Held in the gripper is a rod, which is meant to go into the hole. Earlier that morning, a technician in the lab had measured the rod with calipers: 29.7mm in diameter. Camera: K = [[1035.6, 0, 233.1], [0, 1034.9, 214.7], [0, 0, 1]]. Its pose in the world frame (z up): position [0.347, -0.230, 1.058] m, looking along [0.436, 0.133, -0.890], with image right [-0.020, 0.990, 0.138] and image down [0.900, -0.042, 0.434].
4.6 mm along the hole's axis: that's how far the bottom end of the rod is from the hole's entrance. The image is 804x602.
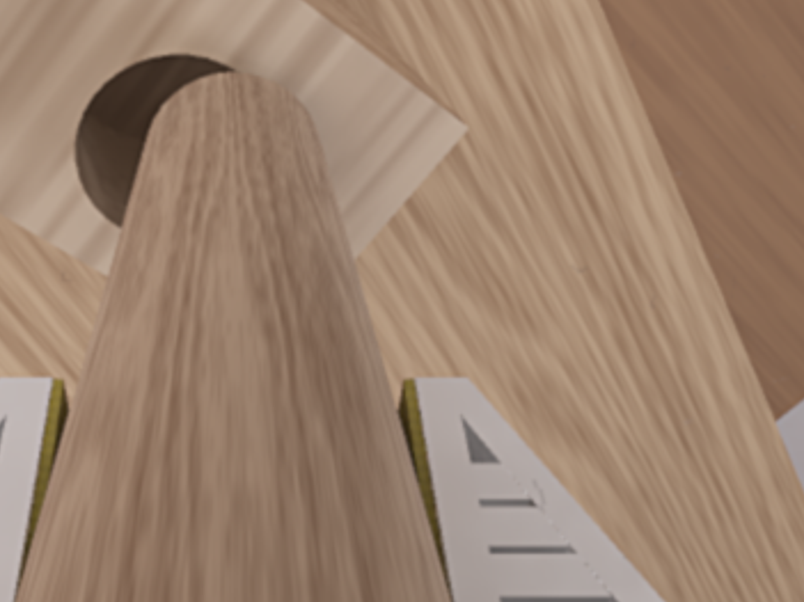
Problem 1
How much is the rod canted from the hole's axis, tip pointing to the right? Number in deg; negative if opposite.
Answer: 6.2
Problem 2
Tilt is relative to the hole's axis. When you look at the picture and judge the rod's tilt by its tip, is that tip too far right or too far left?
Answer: The tip is too far right.
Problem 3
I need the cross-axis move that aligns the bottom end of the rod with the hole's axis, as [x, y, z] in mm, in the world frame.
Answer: [0.2, -9.1, 0.0]
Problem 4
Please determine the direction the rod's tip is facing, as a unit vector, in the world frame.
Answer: [0.10, 0.14, -0.99]
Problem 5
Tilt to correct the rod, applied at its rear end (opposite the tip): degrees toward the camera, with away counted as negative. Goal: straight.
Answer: -7.6°
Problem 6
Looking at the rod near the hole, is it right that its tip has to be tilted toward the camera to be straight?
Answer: Yes
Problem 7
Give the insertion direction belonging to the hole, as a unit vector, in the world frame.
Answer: [0.00, 0.00, -1.00]
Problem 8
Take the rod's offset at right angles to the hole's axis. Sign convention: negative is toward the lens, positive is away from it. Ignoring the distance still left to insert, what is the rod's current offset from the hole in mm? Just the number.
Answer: 2.3
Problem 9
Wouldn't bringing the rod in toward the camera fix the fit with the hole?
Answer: Yes
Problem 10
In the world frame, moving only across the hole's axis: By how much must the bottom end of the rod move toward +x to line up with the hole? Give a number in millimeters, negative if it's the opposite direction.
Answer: 0.2
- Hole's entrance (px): (176, 151)
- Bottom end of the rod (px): (233, 159)
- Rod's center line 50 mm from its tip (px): (233, 280)
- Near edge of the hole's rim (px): (147, 58)
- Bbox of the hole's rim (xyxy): [74, 54, 276, 241]
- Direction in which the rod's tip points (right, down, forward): [0.00, -0.35, 0.94]
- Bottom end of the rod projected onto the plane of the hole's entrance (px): (229, 149)
